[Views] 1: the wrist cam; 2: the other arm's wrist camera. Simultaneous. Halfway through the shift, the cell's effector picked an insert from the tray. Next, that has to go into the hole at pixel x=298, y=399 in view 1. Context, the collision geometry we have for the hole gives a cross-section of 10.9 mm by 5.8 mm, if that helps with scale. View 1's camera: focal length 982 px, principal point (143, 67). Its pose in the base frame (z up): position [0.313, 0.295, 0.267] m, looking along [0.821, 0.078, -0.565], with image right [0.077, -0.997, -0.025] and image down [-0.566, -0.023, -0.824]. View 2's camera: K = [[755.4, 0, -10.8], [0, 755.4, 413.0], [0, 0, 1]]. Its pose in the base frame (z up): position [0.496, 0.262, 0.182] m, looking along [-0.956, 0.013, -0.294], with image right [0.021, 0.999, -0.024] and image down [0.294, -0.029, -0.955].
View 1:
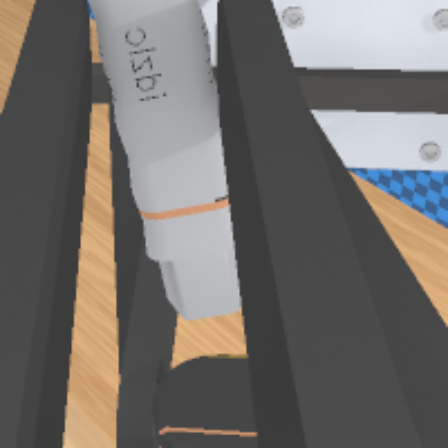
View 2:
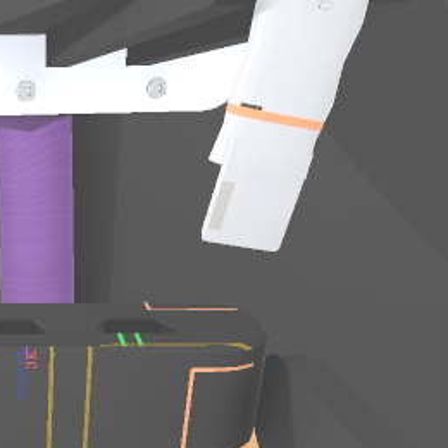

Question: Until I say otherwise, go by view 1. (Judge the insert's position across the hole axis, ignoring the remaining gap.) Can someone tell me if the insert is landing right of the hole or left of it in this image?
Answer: It's landing left of it.
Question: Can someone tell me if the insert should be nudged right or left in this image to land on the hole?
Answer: It should be nudged right.
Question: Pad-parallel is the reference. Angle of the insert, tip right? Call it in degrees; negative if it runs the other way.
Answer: +10.6
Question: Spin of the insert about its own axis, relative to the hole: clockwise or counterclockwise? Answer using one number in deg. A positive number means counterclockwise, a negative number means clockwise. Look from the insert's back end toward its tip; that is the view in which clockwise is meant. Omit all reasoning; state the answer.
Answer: +6.4
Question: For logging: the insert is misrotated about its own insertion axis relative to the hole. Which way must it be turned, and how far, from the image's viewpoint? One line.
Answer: clockwise 6.4 degrees
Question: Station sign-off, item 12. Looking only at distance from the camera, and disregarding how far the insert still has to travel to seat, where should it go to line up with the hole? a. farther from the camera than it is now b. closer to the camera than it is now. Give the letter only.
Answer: b
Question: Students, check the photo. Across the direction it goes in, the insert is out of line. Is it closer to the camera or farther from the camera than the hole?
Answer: Farther
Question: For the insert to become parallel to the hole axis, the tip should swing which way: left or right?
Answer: Left
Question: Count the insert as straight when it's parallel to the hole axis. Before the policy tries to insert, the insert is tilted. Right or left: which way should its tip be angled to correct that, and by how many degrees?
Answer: Left, 10.6 degrees
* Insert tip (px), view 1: (210, 304)
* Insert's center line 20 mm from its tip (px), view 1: (179, 163)
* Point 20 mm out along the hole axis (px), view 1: (306, 267)
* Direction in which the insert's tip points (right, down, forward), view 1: [0.20, 0.91, 0.37]
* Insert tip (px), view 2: (233, 240)
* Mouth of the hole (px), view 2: (135, 325)
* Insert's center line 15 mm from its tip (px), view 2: (273, 119)
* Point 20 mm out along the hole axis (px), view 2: (147, 176)
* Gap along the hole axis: 12.3 mm
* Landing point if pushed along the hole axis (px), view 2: (220, 330)
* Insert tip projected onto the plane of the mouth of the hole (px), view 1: (210, 381)
